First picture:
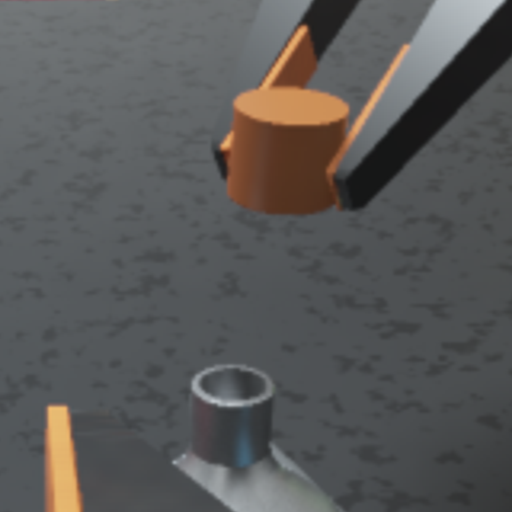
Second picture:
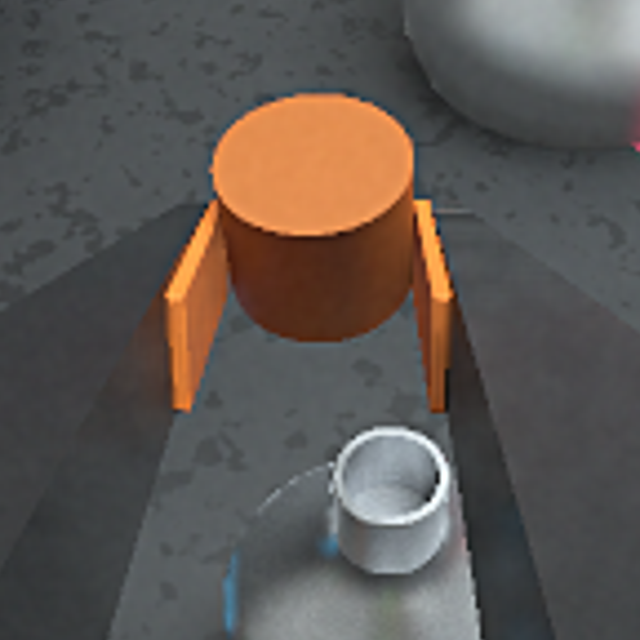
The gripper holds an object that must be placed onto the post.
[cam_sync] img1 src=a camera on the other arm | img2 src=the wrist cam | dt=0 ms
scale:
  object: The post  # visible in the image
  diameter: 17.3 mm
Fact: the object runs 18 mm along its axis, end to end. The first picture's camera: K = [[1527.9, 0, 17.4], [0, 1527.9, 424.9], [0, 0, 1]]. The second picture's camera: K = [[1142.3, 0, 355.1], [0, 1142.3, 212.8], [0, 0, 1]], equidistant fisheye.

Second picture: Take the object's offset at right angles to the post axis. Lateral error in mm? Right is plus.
-8.9 mm
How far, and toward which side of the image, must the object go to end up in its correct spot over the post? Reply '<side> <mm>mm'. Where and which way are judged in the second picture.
right 8.9mm
